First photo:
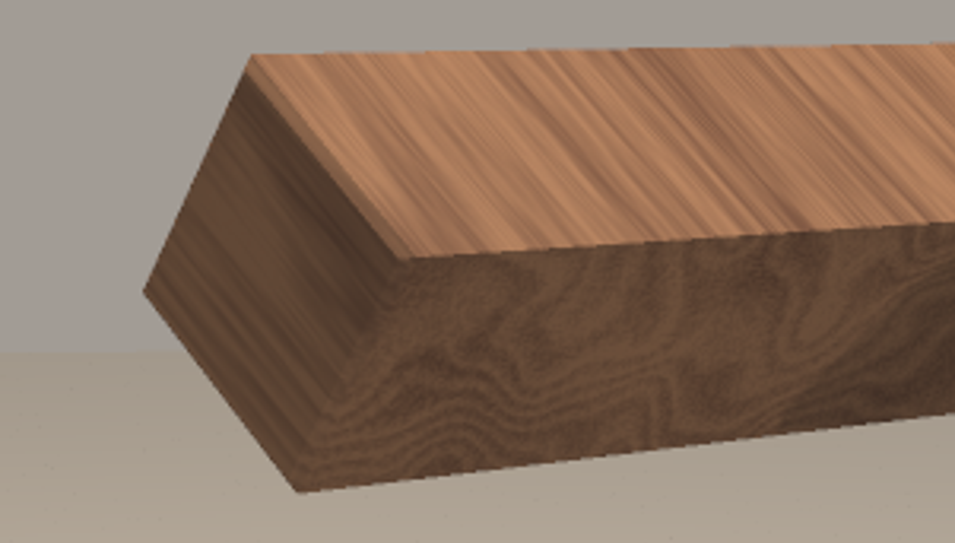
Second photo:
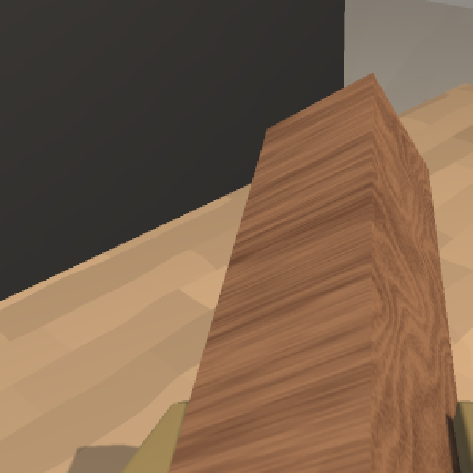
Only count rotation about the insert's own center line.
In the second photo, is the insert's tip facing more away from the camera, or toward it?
Away
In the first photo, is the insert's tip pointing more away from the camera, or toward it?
Toward
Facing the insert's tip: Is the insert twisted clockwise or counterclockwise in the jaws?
Clockwise
